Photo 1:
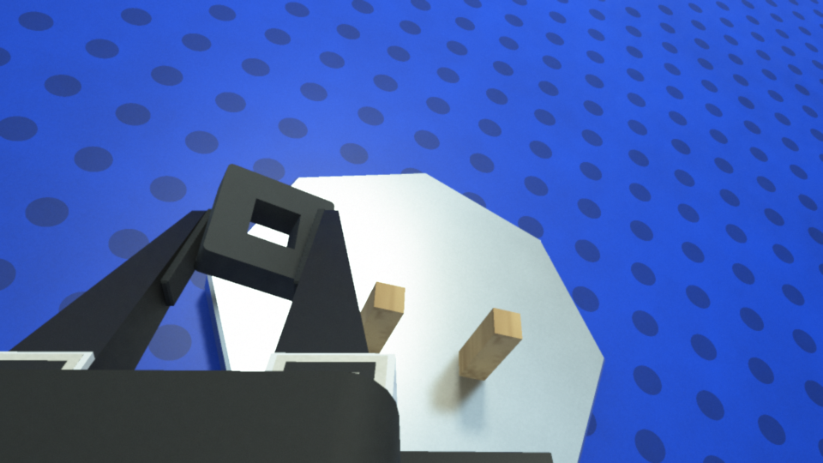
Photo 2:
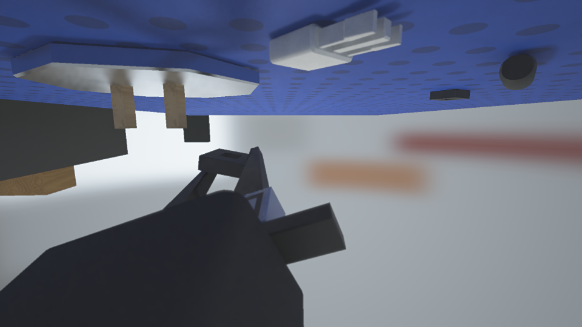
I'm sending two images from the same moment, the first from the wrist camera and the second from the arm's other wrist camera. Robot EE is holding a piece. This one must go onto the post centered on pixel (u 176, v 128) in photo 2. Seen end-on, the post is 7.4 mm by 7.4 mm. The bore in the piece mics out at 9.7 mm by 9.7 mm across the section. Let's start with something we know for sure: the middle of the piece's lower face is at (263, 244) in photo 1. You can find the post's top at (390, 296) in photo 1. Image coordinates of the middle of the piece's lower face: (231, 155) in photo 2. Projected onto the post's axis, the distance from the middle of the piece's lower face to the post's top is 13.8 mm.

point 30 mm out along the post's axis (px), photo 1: (434, 217)
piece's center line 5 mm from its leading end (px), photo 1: (271, 230)
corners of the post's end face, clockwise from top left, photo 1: (376, 280), (405, 287), (404, 313), (373, 306)
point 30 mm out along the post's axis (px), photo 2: (180, 182)
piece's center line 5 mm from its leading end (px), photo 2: (230, 164)
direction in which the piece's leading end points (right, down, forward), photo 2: [0.16, -0.96, -0.23]
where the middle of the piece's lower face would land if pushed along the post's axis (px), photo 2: (229, 128)
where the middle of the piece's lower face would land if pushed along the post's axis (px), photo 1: (253, 281)

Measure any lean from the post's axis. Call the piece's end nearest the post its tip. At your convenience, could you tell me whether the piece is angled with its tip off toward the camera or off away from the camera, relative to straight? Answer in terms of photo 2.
Toward

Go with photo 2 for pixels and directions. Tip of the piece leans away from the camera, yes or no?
No

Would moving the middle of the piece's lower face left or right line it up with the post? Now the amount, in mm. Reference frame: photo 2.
26.3 mm left

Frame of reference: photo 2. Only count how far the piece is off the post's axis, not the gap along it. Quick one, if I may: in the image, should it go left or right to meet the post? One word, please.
left

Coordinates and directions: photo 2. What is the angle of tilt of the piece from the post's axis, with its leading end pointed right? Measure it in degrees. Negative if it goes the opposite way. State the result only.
7

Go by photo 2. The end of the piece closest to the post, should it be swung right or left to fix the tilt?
It should be swung left.

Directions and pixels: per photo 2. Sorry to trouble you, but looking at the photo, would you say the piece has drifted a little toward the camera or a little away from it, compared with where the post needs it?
toward

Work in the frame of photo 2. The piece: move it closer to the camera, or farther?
Farther

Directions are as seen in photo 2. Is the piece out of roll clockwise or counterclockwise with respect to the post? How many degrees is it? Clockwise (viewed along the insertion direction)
0 deg

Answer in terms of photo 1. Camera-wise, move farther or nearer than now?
Farther

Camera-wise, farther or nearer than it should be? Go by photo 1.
Nearer
